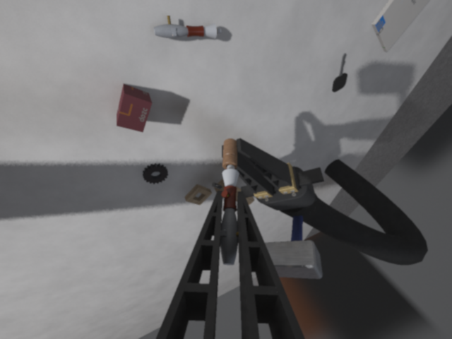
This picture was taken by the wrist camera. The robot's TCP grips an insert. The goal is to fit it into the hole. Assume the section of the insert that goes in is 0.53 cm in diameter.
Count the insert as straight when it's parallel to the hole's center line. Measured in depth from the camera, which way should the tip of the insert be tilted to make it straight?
Toward the camera

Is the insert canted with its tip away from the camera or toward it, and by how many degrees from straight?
Tip away from the camera, 6°
